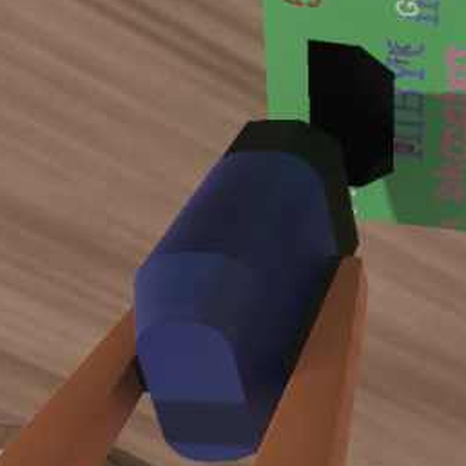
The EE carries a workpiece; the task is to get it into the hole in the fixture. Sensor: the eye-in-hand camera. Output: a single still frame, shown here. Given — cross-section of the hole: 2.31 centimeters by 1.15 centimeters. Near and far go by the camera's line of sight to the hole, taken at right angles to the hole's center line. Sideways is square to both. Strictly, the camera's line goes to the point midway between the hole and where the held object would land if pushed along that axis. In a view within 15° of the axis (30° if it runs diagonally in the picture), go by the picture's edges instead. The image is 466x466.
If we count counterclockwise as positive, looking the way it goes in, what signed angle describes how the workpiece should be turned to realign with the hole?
-10°
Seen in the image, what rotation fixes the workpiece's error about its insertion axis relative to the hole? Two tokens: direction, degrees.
clockwise 10
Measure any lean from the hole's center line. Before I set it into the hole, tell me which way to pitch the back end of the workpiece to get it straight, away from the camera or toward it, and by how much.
Away from the camera by 3°
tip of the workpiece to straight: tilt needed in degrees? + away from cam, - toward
-3°
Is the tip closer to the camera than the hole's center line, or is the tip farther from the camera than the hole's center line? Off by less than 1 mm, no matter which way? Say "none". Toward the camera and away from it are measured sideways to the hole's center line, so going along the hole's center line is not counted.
farther
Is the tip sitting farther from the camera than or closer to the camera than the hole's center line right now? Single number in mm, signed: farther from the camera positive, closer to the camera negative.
8.3
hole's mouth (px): (351, 118)
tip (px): (308, 193)
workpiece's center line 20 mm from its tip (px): (257, 284)
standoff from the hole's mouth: 8.0 mm
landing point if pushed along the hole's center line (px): (325, 160)
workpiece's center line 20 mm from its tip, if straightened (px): (257, 292)
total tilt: 3°
